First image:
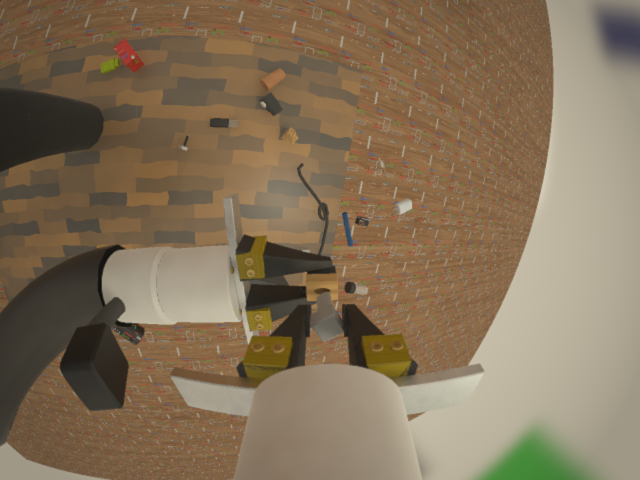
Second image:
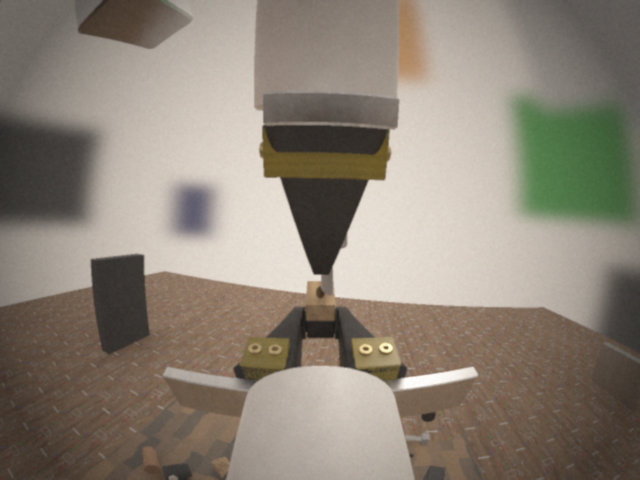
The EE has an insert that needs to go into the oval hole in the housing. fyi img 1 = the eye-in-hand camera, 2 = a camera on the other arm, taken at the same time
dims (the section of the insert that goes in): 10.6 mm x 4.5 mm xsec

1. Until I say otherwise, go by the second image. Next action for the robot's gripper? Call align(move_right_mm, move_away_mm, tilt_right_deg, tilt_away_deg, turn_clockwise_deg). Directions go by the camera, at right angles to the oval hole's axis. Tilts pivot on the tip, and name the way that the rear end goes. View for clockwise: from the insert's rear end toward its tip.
align(-3.7, -0.7, 2, -3, 29)

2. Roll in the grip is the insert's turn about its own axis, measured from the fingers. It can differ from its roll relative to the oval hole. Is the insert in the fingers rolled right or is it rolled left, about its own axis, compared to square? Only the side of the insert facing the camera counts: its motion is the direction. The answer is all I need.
Right

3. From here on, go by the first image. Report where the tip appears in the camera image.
(323,296)

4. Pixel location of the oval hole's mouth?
(322,291)

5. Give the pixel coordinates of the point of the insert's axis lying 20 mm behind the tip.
(325,311)

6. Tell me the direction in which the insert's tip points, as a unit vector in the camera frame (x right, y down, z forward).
[-0.07, -0.31, 0.95]

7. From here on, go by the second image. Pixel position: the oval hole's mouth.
(320,292)

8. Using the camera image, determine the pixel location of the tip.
(327,290)

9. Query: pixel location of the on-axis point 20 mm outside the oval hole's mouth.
(320,259)

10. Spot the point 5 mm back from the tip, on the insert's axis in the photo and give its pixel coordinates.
(327,282)

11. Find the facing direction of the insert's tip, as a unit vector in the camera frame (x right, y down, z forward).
[0.03, 0.91, 0.40]

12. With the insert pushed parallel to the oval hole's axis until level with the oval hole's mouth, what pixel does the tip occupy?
(327,291)

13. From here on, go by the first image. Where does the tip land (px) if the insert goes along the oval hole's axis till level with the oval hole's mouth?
(323,295)

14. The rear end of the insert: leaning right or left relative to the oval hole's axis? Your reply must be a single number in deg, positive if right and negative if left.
+2.9
